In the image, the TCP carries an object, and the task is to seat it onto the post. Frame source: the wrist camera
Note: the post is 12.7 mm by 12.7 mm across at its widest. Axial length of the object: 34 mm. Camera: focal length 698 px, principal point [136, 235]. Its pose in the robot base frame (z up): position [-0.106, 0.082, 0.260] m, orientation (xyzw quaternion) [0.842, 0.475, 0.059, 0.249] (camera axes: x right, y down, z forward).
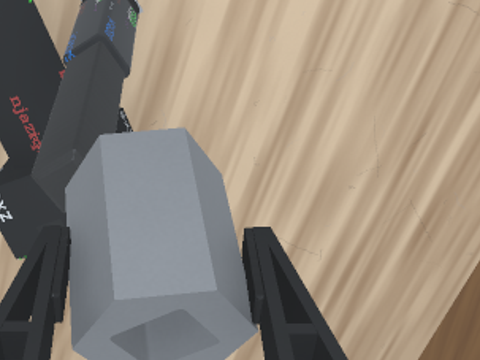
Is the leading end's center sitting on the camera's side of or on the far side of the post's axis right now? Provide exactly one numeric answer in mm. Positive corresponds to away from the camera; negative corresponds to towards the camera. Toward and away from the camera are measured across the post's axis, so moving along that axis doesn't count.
-17.4
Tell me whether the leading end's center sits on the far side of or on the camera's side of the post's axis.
camera's side
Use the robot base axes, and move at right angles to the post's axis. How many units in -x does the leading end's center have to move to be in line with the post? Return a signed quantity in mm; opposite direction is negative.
-2.5
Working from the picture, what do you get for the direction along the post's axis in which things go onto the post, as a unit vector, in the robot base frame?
[-0.16, 0.00, -0.99]
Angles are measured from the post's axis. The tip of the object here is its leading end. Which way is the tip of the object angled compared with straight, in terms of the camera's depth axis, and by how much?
Toward the camera, 13.6°
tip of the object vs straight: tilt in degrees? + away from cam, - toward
-13.6°
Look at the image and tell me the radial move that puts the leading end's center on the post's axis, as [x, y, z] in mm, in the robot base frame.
[2.5, -22.7, -0.4]
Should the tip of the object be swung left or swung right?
It should be swung right.
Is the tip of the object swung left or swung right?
It's swung left.
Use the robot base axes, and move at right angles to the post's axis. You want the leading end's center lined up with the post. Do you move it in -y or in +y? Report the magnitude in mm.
-y, 22.7 mm
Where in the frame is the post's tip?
[68, 186]
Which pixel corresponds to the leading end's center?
[143, 180]
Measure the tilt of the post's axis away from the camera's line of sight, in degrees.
33.4°
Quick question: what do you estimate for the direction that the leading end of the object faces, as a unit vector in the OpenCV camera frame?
[-0.09, -0.78, 0.62]
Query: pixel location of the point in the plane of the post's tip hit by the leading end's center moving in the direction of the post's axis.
[147, 128]
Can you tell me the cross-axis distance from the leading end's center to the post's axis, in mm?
22.8 mm
